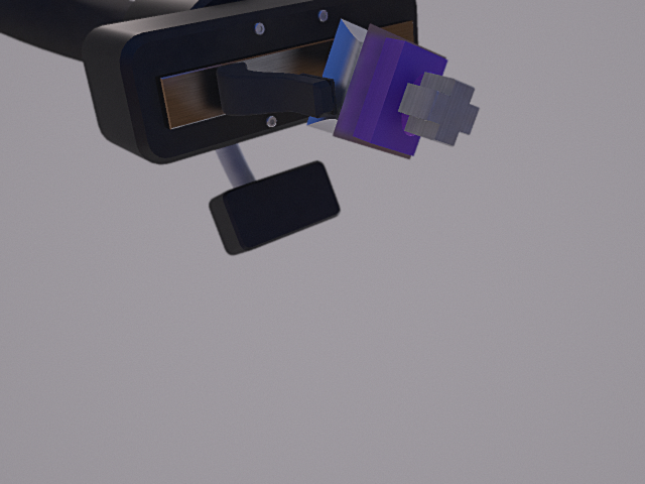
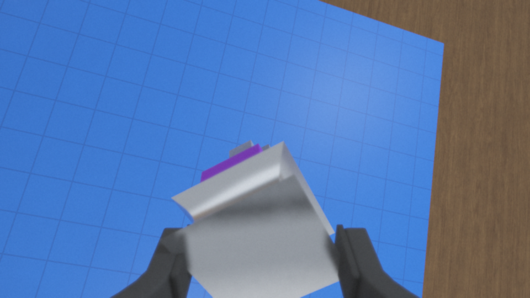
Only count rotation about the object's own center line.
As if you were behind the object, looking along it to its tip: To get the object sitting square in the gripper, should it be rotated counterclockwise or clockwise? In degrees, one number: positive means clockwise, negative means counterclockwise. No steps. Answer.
28

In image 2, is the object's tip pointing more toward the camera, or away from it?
Away

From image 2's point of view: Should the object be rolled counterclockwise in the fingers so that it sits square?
No

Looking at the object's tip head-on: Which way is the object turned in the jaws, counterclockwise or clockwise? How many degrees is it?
28 degrees clockwise
